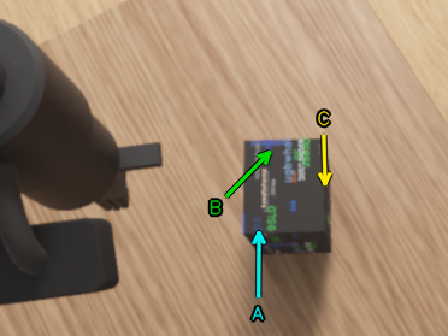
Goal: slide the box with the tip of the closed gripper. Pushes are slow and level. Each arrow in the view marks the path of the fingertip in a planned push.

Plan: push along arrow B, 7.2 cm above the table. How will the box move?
It slides, and turns clockwise by about 30° (seen from above).
